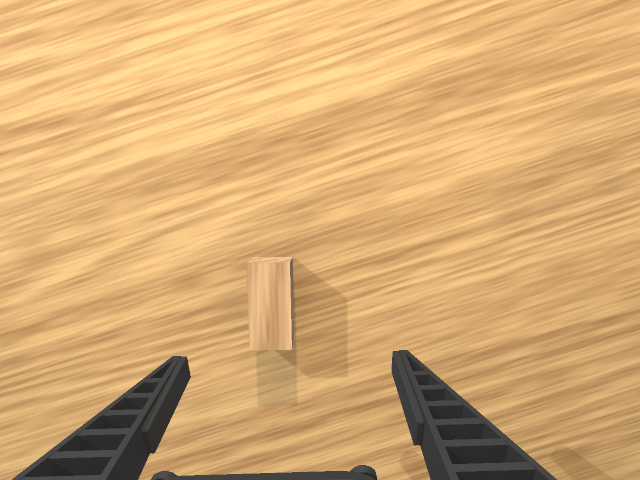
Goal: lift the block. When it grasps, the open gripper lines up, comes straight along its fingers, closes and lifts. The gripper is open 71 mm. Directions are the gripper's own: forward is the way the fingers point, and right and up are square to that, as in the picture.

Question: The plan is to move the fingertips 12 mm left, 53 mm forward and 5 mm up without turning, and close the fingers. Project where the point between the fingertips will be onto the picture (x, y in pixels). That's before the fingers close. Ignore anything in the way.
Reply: (272, 282)

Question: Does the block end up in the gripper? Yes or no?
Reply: Yes
